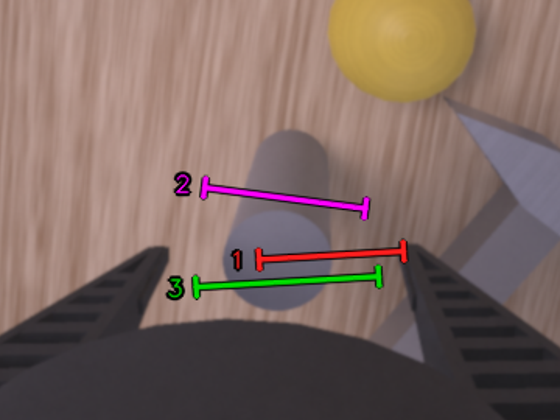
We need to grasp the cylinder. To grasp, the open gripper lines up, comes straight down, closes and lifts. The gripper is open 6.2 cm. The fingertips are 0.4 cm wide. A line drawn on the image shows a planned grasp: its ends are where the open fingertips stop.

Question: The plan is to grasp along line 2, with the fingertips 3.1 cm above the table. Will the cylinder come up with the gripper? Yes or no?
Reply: Yes
